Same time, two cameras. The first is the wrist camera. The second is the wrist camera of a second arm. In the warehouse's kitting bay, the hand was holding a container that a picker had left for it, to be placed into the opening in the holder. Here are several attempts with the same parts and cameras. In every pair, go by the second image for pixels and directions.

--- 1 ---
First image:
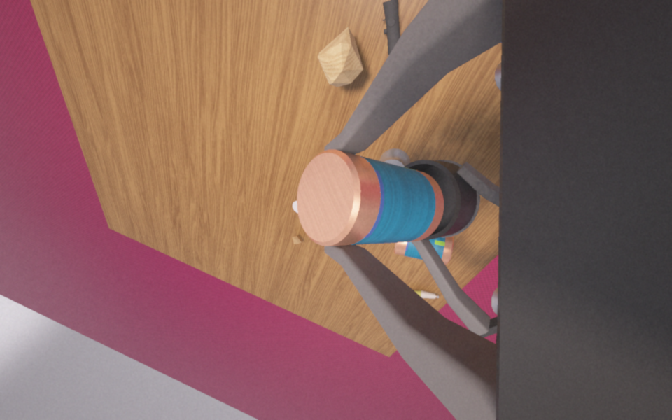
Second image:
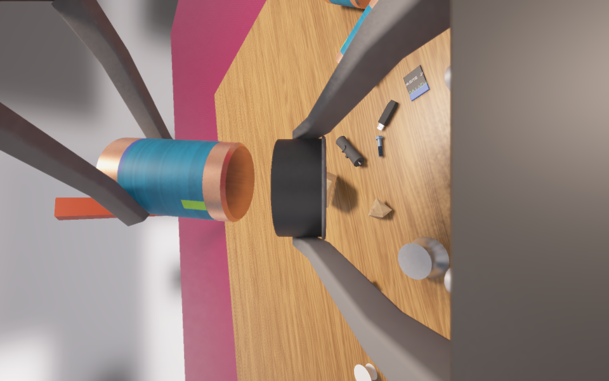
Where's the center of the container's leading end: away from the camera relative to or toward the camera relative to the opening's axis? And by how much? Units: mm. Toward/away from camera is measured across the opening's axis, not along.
6.3 mm toward
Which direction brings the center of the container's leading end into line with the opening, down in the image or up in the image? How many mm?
3.3 mm down
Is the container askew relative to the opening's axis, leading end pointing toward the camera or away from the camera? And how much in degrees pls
5° toward
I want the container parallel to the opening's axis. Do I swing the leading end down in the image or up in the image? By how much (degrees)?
4° up
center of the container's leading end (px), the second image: (242, 182)

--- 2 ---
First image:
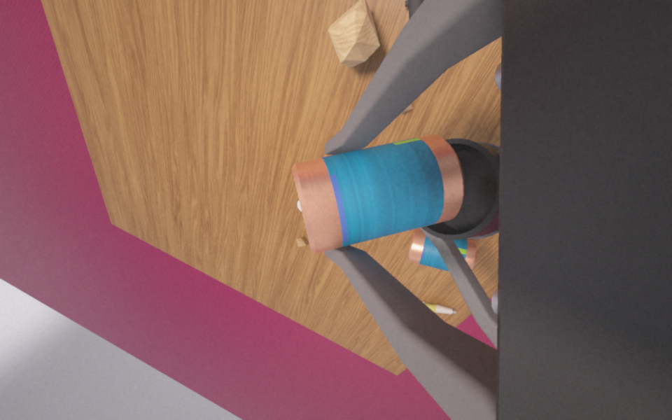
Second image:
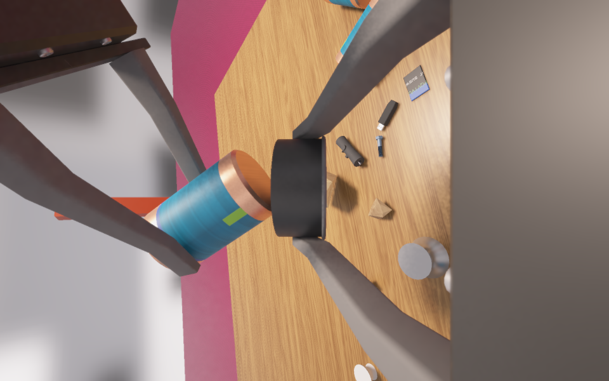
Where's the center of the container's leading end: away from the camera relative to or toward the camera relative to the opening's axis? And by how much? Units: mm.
3.4 mm away
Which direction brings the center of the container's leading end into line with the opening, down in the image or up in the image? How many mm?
5.7 mm down
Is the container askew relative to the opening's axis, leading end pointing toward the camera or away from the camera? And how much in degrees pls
8° toward
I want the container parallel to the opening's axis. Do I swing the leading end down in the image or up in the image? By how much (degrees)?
33° down
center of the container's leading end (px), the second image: (259, 178)

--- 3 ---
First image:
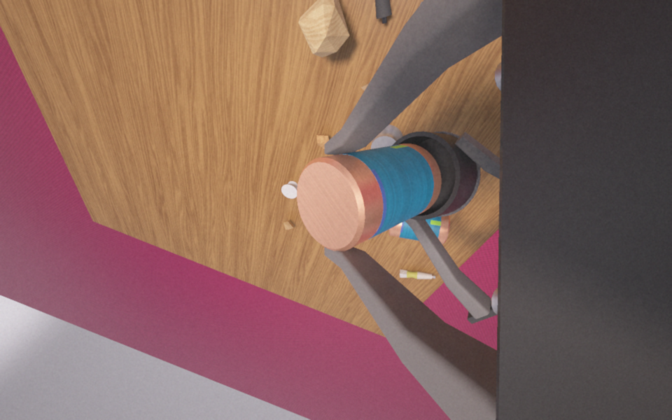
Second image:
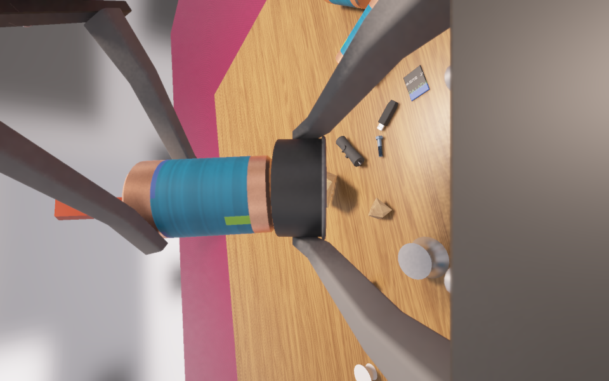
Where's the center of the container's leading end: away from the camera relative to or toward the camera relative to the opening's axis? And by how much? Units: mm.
0.8 mm away
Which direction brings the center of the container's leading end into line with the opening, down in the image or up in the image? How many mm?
3.4 mm up
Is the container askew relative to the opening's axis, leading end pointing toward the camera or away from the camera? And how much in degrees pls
6° away
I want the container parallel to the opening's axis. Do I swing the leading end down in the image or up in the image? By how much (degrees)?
3° down
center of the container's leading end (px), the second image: (273, 193)

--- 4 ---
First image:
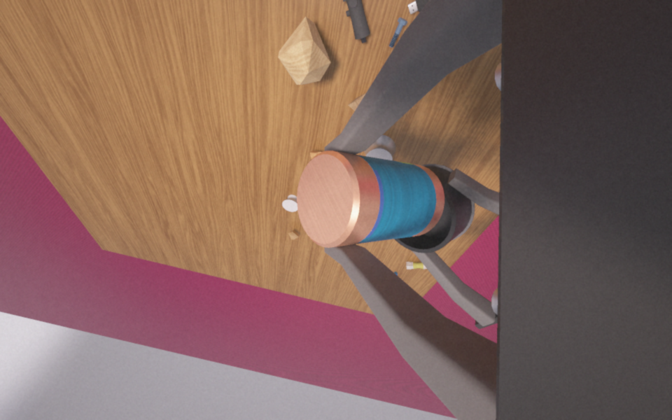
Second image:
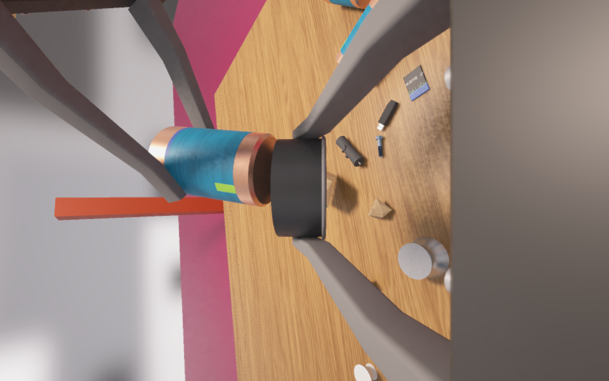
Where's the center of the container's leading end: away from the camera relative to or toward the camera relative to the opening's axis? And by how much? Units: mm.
7.1 mm away
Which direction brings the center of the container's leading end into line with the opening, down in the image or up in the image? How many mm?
10.8 mm down
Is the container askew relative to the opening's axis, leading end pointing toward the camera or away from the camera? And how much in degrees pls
14° toward
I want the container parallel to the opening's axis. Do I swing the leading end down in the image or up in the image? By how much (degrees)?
7° up
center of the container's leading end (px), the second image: (269, 171)

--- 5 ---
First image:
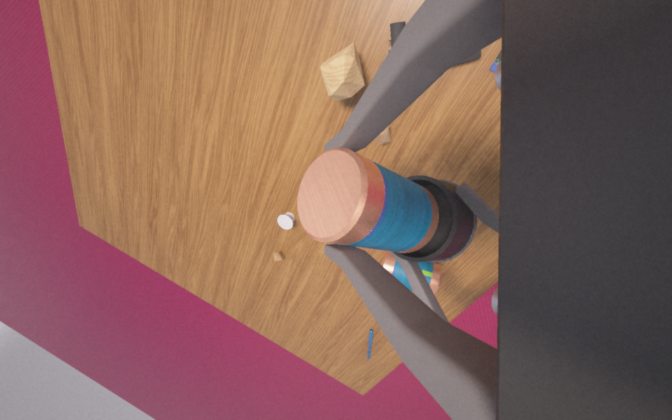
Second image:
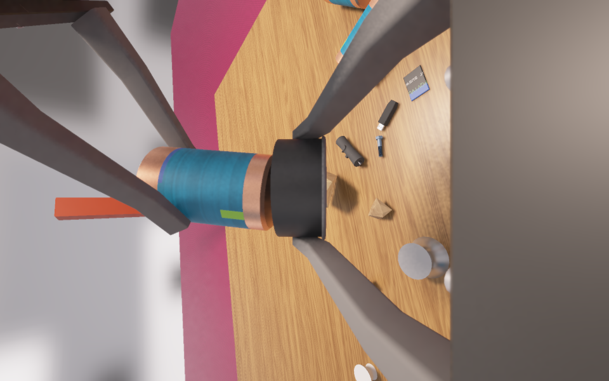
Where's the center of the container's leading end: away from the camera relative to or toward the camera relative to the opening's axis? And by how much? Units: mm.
2.0 mm away
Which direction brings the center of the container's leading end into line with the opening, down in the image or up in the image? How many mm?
3.2 mm up
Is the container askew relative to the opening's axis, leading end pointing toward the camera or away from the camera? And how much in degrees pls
3° toward
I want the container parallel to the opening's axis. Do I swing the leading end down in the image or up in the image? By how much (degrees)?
5° up
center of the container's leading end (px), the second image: (274, 193)
